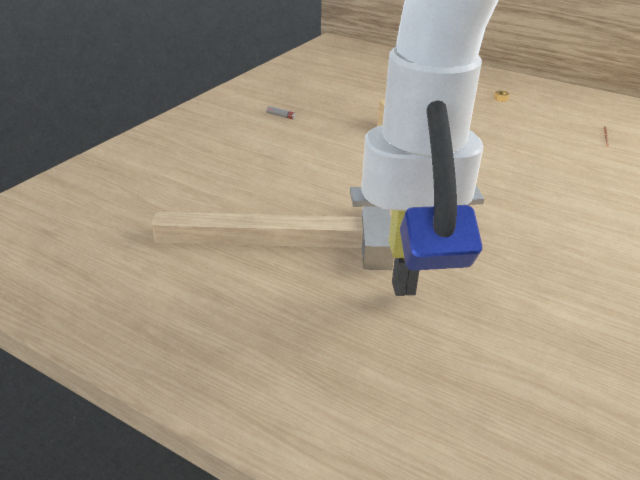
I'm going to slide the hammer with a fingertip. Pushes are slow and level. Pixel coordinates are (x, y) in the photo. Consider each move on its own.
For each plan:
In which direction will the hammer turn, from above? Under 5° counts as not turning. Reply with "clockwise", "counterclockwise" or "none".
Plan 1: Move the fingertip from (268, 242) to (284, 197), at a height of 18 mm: clockwise
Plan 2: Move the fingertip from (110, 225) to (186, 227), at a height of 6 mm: none
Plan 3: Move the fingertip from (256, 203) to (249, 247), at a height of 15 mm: counterclockwise
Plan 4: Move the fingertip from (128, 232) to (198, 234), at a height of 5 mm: none
